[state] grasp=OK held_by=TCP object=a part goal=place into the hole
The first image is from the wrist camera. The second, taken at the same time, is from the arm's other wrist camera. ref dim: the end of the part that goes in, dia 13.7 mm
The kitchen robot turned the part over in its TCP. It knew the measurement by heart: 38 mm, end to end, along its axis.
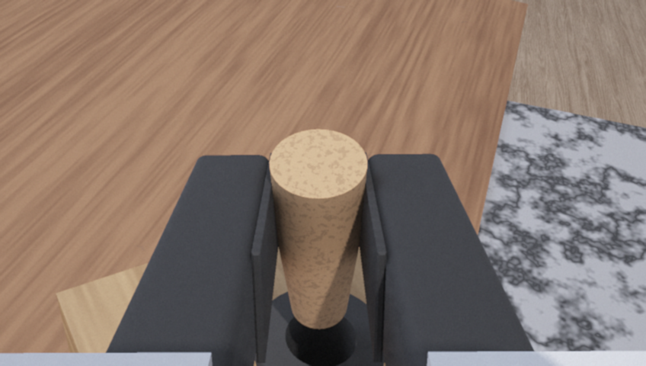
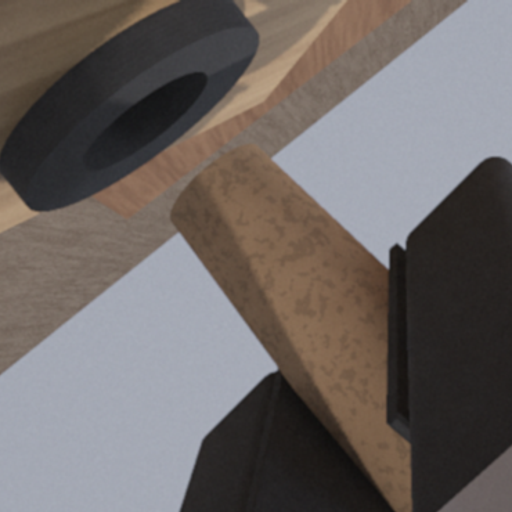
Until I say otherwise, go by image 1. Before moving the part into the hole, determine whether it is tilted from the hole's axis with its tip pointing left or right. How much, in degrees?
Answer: right, 5°
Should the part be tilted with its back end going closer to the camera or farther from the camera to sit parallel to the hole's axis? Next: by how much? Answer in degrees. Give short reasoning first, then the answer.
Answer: If it were straight, the part would be seen about 40° from end-on
It's seen about 33° from end-on
Its back end leans 40 - 33 = 7° closer to the camera, so its tip points farther from the camera
So: farther, 7°
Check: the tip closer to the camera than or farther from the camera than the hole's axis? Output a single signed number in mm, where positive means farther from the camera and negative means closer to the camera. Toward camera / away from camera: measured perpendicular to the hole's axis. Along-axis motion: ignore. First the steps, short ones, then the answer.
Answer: Image 1: tip at (319, 304), hole at (321, 336)
Image 2: tip at (215, 184), hole at (145, 122)
Let g be the gap along the axis, d the offset away from image 1's camera, and s the offset to the right in image 1
s ≈ -1.3 mm
In image 1 it looks 5.8 mm out along the axis: 0.61 g + 0.79 d + 0.01 s = 5.8
In image 2 it looks 8.2 mm out along the axis: 0.97 g + 0.25 d + 0.05 s = 8.2
Solving: g = 8.3 mm, d = 1.0 mm
So: 1.0
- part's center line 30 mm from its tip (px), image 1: (318, 197)
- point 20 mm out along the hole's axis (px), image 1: (332, 266)
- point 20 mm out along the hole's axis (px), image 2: (281, 295)
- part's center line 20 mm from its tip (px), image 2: (357, 346)
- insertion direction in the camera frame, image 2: [-0.62, -0.79, 0.00]
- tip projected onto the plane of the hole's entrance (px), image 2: (160, 114)
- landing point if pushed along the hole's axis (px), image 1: (315, 331)
